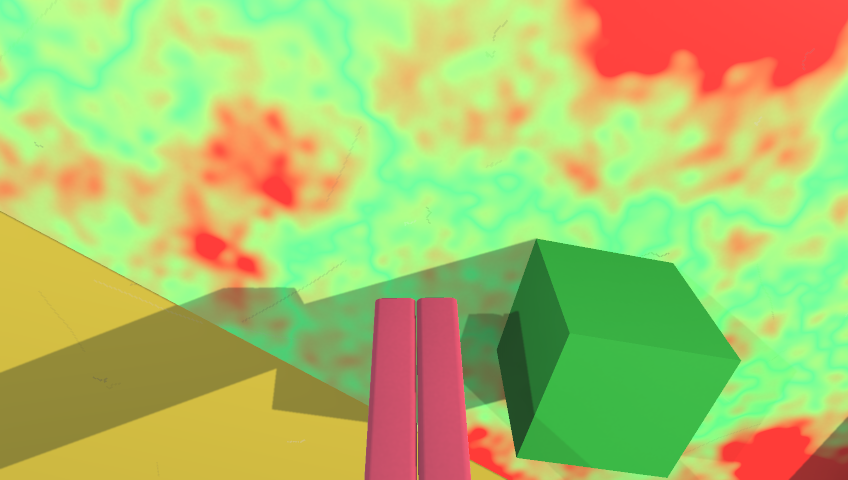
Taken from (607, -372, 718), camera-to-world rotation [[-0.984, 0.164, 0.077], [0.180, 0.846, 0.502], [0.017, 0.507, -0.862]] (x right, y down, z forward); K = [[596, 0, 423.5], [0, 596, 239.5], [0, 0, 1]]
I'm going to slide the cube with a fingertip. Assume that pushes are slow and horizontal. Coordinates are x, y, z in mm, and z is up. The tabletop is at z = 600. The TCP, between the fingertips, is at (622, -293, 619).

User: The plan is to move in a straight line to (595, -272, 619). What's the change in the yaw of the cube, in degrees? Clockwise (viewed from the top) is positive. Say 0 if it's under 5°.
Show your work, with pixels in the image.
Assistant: The push goes from (416, 331) to (550, 385).
In the image, it goes mostly right.
The center of mass is at (599, 354). Projected to the push's height, it's at (601, 359).
The push's line passes below the center of mass.
Pushing right, below the center of mass, turns it counterclockwise.
Answer: -14

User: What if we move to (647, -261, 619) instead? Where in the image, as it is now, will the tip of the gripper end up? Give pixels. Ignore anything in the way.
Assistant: (336, 447)

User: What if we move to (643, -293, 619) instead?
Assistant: (317, 347)
